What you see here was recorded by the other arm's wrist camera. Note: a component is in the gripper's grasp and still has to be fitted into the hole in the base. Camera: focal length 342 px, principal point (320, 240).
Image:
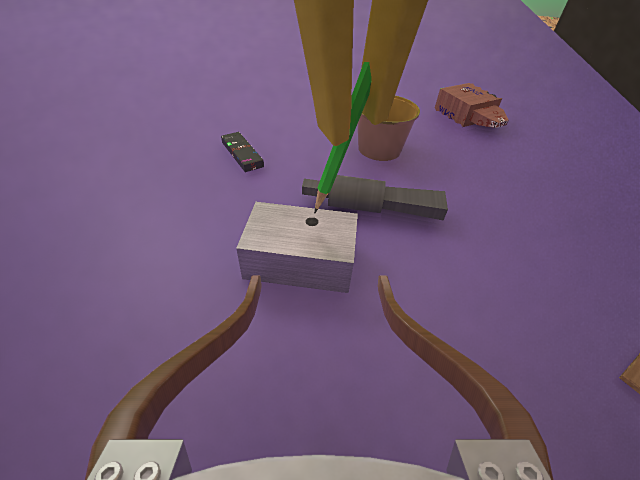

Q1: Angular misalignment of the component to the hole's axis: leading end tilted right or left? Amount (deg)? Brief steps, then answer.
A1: Leading end at (314, 213)
50 mm back along its center line: (345, 133)
If it were straight, that would be at (318, 131)
The difference has a component of 27.7 px right
At about 2.15 px/mm, that's 27.7 / 2.15 = 12.9 mm
Its back end leans asin(12.9 / 50) = 15° that way, so its leading end points left
Answer: left, 15°
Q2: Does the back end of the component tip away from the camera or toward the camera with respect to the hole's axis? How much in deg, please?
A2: away, 3°
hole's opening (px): (312, 221)
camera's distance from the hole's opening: 20.1 cm
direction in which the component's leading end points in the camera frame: [-0.30, 0.71, 0.64]
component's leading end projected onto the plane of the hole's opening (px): (314, 224)
